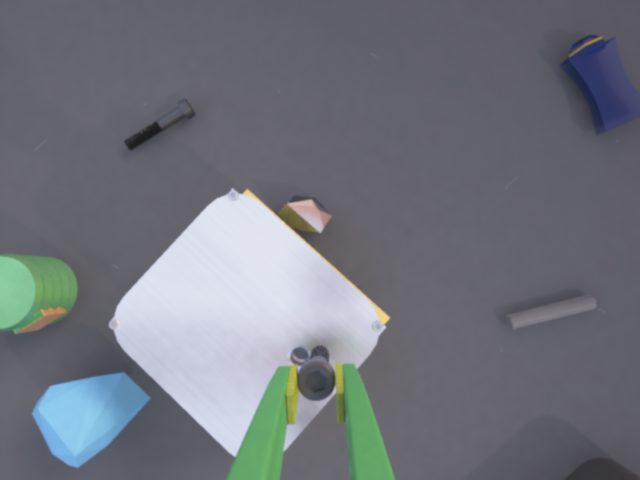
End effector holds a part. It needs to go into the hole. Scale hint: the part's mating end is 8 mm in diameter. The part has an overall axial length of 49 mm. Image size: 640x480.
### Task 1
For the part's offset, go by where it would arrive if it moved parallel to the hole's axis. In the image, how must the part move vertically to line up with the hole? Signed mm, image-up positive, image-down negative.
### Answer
-1.3 mm
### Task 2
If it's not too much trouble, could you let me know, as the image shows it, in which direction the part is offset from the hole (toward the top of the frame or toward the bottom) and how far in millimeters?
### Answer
Toward the top of the frame, 1.3 mm
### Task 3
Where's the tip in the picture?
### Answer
(320, 354)
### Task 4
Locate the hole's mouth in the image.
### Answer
(299, 357)
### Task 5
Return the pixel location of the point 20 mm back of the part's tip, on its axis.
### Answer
(318, 363)
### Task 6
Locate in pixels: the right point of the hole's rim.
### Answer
(308, 357)
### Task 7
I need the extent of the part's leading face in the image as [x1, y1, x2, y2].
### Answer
[311, 345, 329, 363]
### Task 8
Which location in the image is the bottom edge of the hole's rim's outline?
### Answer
(299, 367)
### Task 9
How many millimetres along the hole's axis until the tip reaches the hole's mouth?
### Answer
Hard to tell when looking along the axis: roughly 0 to 11 mm. A side view would help.
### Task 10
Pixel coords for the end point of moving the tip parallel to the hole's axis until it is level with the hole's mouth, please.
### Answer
(320, 354)
